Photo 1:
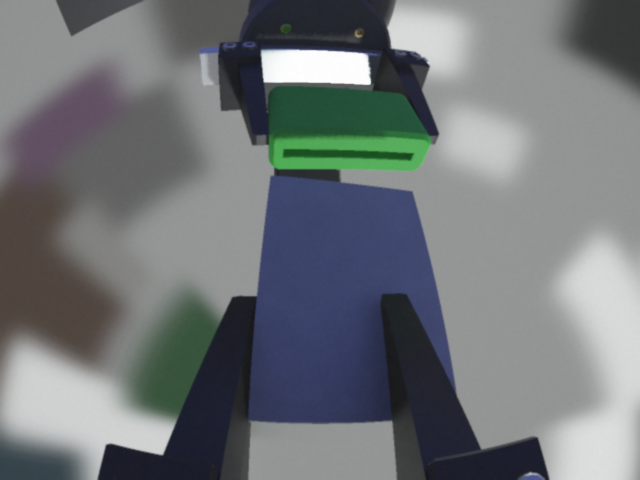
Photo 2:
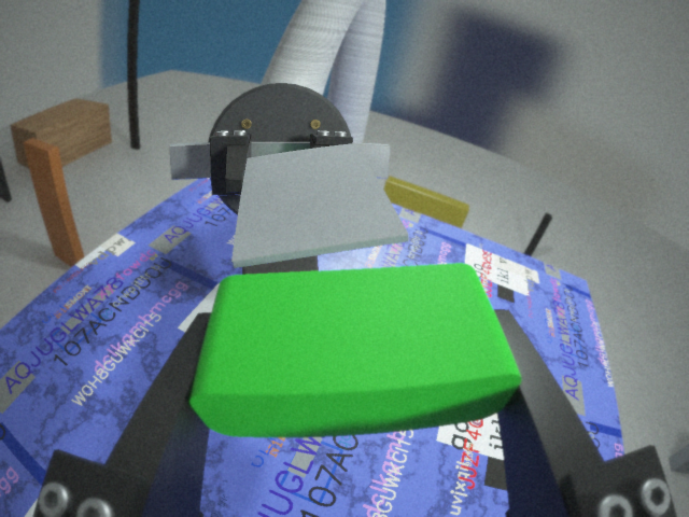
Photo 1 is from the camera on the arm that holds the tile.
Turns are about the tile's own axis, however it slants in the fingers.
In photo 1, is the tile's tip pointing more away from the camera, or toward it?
Away

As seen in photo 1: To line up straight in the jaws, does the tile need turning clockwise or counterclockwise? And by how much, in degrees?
9° counterclockwise

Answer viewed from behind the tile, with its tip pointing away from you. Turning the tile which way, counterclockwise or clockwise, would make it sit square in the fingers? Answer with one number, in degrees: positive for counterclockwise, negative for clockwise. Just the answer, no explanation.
9
